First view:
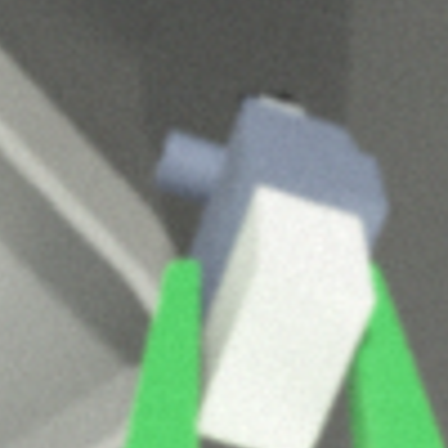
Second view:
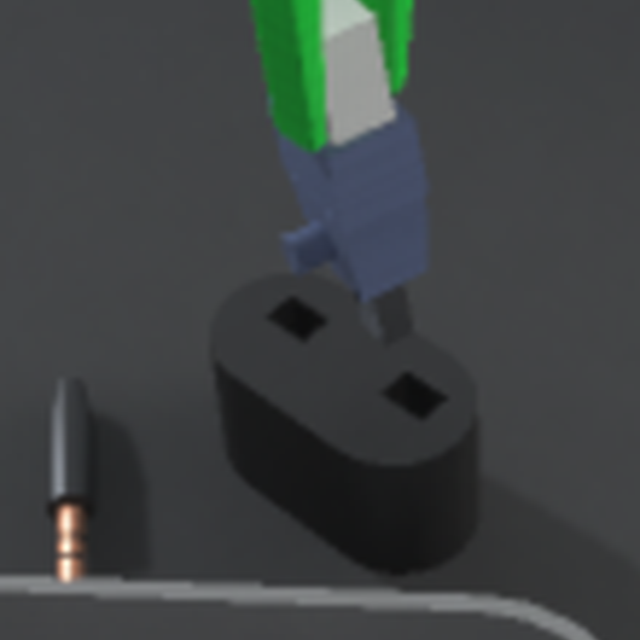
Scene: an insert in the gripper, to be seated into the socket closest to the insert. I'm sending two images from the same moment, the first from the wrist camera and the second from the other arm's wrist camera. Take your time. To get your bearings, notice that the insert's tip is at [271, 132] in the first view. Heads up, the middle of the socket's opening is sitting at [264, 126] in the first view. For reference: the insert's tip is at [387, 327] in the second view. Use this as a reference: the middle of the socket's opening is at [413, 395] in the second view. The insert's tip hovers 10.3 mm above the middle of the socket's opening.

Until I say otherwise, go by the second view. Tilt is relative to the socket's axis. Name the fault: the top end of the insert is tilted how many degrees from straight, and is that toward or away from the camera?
5 degrees away from the camera

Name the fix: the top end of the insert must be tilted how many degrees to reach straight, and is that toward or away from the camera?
5 degrees toward the camera

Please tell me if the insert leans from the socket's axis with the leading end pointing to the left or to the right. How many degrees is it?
right, 7°

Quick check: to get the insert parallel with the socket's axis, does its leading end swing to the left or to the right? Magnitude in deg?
left, 7°

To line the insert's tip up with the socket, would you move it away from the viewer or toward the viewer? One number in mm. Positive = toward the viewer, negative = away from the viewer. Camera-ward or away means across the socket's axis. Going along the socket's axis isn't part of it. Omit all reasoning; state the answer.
3.3

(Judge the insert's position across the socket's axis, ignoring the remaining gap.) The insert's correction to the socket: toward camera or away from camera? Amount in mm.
Toward camera, 3.3 mm.

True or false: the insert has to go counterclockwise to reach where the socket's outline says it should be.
True.

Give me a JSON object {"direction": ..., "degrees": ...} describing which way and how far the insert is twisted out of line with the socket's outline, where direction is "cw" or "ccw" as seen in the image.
{"direction": "cw", "degrees": 19}

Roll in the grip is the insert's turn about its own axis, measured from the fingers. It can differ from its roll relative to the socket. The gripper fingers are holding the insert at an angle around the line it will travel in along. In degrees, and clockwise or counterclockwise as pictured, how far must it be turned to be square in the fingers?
19 degrees, counterclockwise

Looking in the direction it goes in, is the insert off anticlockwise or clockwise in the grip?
clockwise
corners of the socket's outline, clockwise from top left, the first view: [240, 94], [290, 95], [289, 156], [239, 156]
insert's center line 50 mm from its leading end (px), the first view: [281, 350]
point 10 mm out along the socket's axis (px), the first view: [267, 168]
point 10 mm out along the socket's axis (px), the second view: [411, 346]
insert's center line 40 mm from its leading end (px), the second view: [335, 89]
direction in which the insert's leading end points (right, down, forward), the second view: [0.21, 0.79, 0.57]
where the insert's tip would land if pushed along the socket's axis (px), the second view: [390, 378]
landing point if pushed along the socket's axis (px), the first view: [268, 89]

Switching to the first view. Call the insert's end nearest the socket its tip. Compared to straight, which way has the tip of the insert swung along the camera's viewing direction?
Away from the camera

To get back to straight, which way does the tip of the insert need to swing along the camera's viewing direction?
Toward the camera
